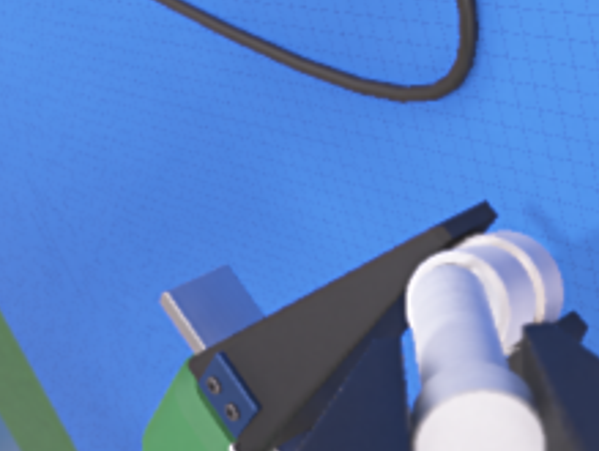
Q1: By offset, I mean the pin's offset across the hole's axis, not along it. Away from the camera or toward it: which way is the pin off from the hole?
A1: toward
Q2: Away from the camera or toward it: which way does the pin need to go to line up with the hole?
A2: away
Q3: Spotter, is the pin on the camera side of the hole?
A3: Yes
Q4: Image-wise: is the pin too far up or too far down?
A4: Too far up
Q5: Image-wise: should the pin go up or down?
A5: Down
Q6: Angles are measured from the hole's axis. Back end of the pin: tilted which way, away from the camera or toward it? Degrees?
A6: Toward the camera, 24°
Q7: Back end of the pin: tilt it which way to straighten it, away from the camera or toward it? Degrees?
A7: Away from the camera, 24°
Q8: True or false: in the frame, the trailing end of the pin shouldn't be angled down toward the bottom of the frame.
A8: True
